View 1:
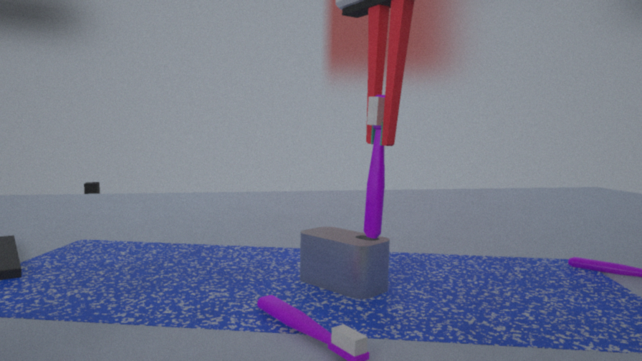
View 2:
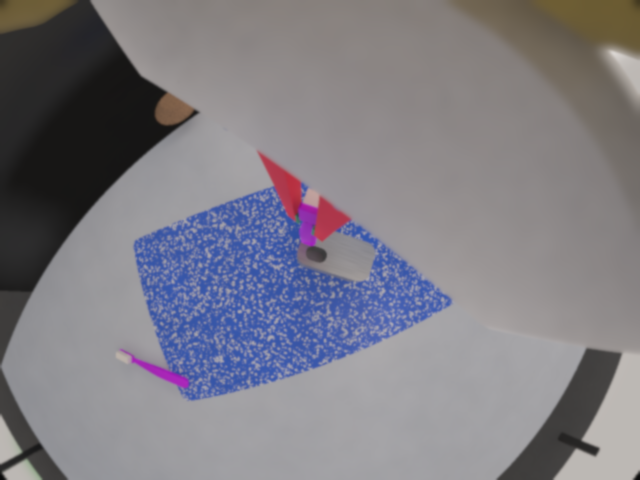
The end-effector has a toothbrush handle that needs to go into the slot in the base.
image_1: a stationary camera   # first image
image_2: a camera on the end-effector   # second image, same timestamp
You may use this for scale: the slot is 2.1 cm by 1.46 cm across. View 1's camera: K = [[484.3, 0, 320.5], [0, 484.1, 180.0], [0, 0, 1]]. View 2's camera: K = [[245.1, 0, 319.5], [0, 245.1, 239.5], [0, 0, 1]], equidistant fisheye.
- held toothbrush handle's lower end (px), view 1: (371, 237)
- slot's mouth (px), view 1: (367, 237)
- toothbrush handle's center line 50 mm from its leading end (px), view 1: (376, 174)
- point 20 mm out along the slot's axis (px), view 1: (367, 213)
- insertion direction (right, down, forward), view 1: [-0.02, 0.99, 0.11]
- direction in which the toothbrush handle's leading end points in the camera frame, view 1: [-0.06, 0.99, 0.12]
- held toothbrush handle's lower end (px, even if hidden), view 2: (308, 241)
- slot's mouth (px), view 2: (316, 254)
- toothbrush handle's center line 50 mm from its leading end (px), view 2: (308, 230)
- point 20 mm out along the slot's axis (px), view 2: (318, 251)
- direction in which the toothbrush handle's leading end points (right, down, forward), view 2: [-0.05, 0.16, 0.99]
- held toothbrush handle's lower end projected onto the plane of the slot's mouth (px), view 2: (308, 241)
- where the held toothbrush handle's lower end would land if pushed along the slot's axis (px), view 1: (371, 242)
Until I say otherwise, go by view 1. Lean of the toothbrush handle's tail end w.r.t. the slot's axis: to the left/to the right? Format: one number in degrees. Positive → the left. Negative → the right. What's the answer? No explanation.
-2.6
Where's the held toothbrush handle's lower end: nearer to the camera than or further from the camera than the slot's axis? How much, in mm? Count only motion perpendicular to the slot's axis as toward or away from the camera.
nearer, 14 mm
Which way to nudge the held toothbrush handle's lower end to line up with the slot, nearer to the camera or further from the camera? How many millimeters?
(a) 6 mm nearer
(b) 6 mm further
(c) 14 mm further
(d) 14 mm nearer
c
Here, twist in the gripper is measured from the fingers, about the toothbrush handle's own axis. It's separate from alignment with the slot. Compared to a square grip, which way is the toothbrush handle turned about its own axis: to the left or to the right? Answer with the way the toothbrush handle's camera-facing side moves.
right
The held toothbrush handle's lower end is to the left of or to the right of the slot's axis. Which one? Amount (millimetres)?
right, 4 mm
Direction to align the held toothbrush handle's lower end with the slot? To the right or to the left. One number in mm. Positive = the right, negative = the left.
-4
